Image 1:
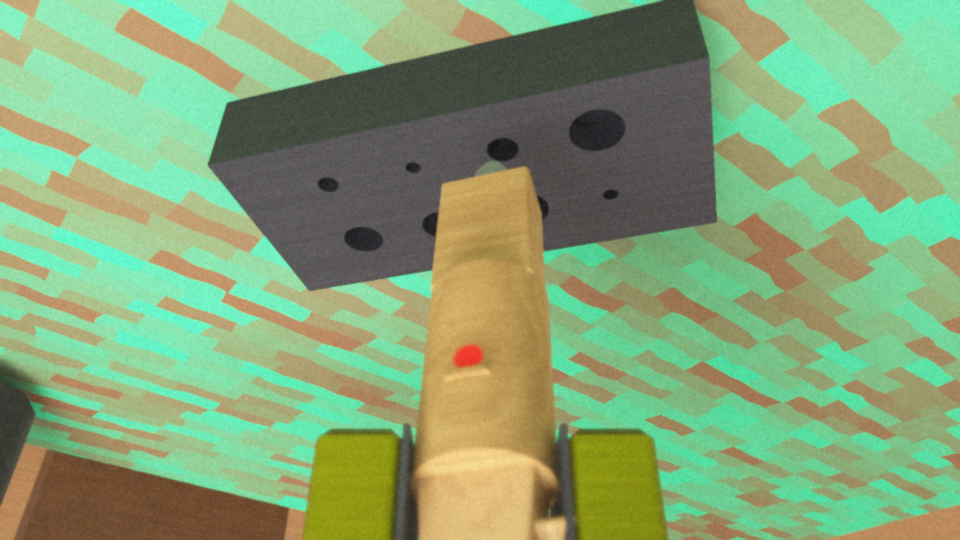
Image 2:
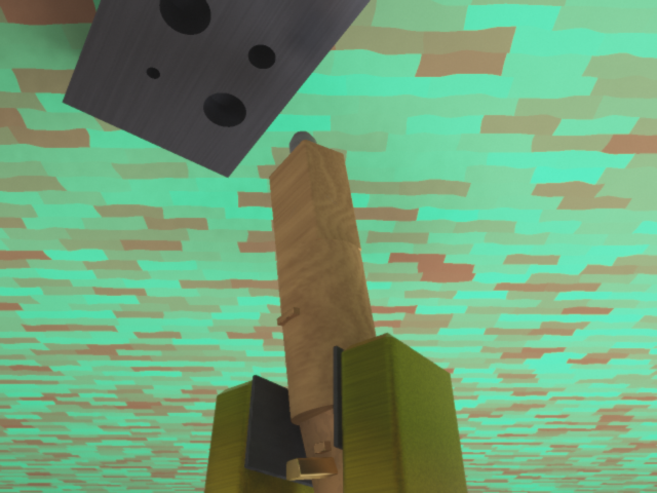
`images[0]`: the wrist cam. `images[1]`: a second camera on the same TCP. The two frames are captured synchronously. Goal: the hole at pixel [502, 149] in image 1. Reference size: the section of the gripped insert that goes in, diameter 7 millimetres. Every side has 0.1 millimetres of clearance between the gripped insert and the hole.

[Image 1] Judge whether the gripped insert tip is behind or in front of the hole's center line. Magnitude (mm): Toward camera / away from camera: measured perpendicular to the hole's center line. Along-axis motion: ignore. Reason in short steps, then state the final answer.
Image 1: tip at (493, 170), hole at (502, 149)
Image 2: tip at (301, 137), hole at (261, 57)
Let g be the gap along the axis, d the offset away from image 1's camera, and s the offset to the right in image 1
s ≈ -2.0 mm
In image 1 it looks 4.0 mm out along the axis: 0.7 g + 0.72 d + 0.01 s = 4.0
In image 2 it looks 17.1 mm out along the axis: 0.56 g - 0.51 d + 0.66 s = 17.1
Solving: g = 20.1 mm, d = -14.0 mm
Answer: in front, 14.0 mm
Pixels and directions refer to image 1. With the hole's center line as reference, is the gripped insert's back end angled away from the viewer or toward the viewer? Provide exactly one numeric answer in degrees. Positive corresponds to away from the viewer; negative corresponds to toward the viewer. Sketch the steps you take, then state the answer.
If it were straight, the gripped insert would be seen about 46° from end-on
It's seen about 35° from end-on
Its back end leans 46 - 35 = 11° toward the viewer, so its tip points away from the viewer
Answer: -11
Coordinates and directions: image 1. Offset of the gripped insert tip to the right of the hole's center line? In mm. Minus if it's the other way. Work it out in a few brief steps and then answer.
Tip at (493, 170), hole at (502, 149)
Gap along the axis ≈ 20.3 mm
Pushed straight in, it lands at (492, 101)
Its miss has a component of 9.4 px to the left
Scale that way ≈ 4.6 px/mm
Offset = 9.4 / 4.6 = 2.0 mm
Answer: -2.0
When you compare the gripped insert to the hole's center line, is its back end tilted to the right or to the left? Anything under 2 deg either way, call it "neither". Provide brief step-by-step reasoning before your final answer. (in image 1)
Tip at (493, 170)
50 mm back along its center line: (487, 372)
If it were straight, that would be at (495, 405)
The difference has a component of 6.6 px to the left
At about 6.7 px/mm, that's 6.6 / 6.7 = 1.0 mm
Its back end leans asin(1.0 / 50) = 1° that way, so its tip points to the right
Answer: neither
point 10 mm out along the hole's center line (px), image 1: (503, 182)
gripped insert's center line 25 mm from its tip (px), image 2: (313, 219)
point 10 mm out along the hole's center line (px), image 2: (258, 80)
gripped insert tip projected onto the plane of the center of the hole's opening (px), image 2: (304, 87)
